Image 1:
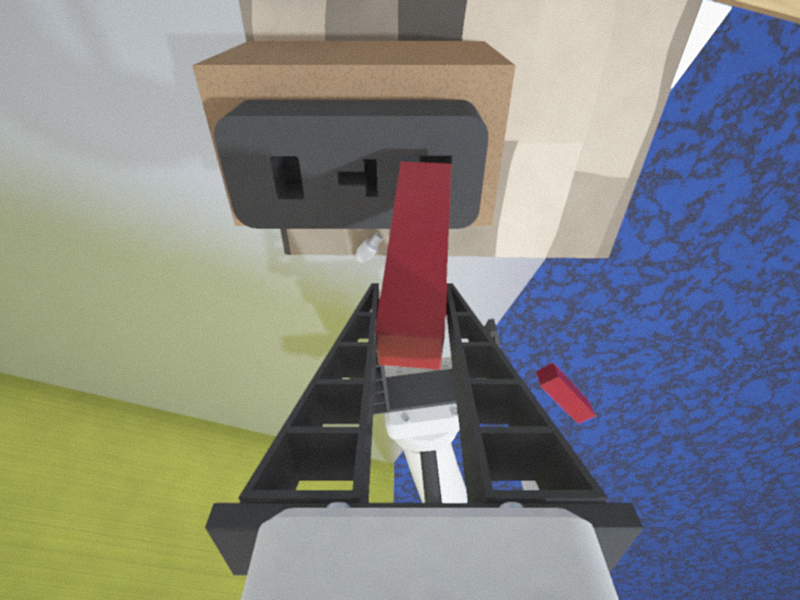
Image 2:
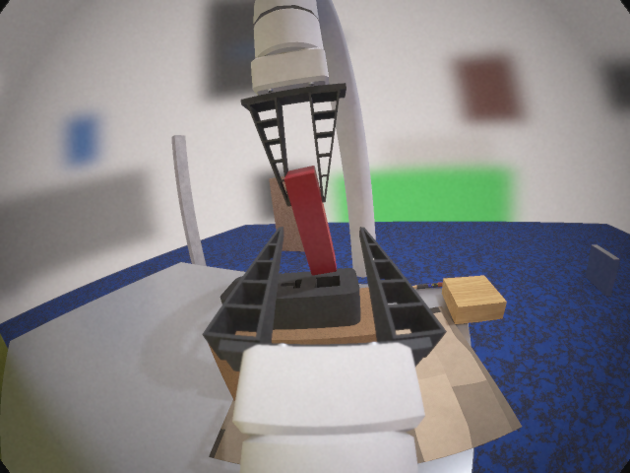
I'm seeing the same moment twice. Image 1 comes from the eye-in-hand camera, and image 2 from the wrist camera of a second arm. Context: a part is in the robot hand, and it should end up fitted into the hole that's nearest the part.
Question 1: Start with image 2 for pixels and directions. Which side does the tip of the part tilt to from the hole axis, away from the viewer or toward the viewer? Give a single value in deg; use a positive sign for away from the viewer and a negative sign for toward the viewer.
+15.6
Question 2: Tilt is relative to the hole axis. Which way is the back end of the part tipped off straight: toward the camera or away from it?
The back end is tipped toward the camera.
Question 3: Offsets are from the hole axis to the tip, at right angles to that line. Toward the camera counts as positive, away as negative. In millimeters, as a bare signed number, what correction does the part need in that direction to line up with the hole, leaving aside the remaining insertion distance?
4.0
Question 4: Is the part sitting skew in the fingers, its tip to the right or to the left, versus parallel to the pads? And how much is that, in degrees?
right, 5.4°
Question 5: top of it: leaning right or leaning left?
left
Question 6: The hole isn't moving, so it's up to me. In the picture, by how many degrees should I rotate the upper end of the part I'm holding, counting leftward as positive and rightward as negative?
-6.4°
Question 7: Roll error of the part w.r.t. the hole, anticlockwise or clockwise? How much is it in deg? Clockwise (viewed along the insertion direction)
0.0°
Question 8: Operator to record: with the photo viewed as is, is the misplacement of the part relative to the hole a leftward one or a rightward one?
Leftward
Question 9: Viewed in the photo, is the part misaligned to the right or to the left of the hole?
Left
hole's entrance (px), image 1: (427, 178)
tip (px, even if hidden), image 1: (425, 182)
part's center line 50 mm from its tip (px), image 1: (418, 254)
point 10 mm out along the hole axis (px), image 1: (428, 185)
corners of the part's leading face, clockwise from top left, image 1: (402, 162), (449, 164), (446, 201), (403, 198)
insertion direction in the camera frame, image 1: [0.00, -0.61, 0.79]
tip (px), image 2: (324, 266)
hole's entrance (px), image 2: (327, 281)
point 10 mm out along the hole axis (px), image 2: (326, 272)
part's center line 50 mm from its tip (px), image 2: (313, 223)
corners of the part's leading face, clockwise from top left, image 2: (313, 261), (334, 258), (335, 271), (312, 275)
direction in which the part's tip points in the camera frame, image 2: [0.22, 0.85, 0.48]
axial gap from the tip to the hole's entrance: 15.0 mm
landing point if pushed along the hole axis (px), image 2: (325, 280)
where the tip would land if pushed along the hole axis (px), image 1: (423, 171)
